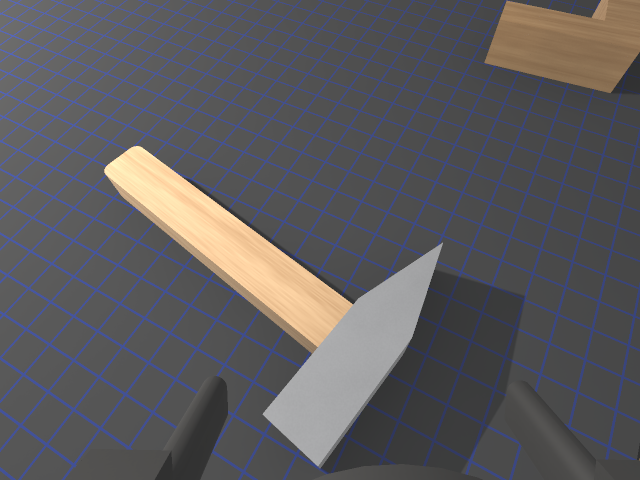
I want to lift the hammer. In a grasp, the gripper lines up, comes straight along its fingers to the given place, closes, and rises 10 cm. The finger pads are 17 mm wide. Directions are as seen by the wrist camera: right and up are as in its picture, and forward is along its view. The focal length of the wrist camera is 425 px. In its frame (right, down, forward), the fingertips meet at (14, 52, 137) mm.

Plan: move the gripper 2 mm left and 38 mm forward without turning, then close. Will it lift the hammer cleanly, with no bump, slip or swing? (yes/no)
no

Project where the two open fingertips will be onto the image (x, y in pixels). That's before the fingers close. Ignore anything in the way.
(241, 364) and (458, 367)
